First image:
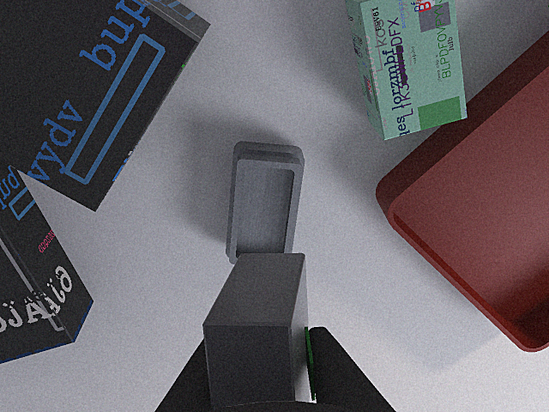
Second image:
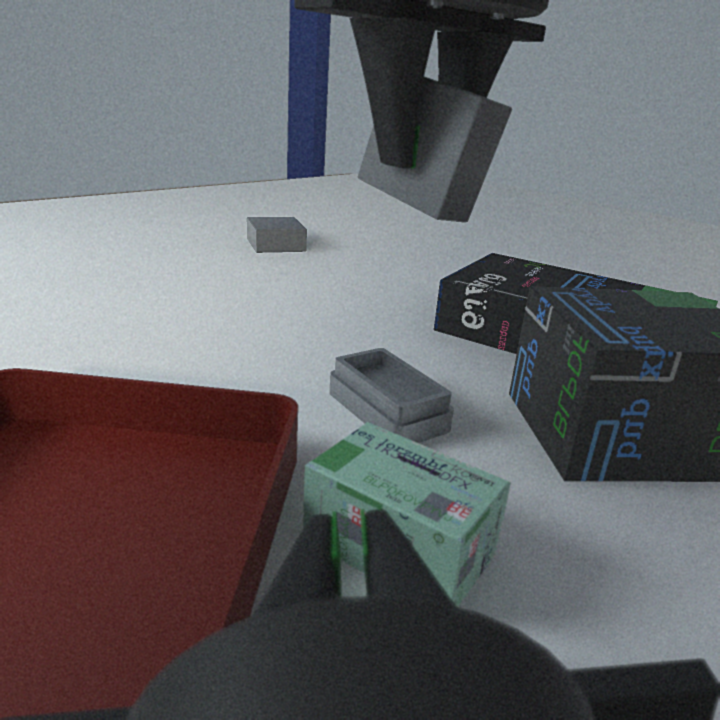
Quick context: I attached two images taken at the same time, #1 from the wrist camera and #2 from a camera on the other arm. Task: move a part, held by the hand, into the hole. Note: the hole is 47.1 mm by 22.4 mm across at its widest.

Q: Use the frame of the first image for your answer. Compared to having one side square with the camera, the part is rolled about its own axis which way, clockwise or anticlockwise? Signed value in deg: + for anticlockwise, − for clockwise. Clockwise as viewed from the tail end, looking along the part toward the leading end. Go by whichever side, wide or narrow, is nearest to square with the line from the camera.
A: +17
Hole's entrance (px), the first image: [264, 216]

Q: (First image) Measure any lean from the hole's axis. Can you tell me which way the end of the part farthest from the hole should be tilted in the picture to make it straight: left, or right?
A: Right

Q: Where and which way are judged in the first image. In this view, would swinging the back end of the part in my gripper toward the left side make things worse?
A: Yes
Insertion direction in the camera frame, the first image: [-0.04, -0.43, 0.90]

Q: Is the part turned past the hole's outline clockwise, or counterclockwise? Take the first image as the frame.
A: counterclockwise

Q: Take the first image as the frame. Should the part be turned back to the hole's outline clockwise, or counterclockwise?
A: clockwise
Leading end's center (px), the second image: [410, 200]
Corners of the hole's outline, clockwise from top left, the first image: [243, 165], [295, 170], [282, 262], [235, 259]
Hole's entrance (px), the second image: [391, 374]
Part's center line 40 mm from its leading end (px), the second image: [448, 93]

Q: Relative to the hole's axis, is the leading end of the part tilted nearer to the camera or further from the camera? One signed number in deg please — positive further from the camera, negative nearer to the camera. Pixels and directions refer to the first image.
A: +10
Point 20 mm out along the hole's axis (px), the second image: [395, 333]
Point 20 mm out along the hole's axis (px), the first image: [265, 237]
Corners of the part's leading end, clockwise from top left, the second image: [358, 178], [388, 183], [466, 222], [436, 219]
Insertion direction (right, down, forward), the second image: [-0.07, 0.90, 0.43]
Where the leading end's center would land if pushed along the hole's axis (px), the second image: [392, 378]

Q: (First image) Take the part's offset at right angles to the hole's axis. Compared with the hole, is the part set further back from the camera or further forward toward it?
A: Further forward

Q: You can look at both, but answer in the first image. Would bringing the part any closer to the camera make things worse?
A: Yes
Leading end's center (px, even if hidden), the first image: [276, 319]
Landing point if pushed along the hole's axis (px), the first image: [268, 209]
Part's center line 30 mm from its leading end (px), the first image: [261, 377]

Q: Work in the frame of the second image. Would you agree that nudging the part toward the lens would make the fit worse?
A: Yes
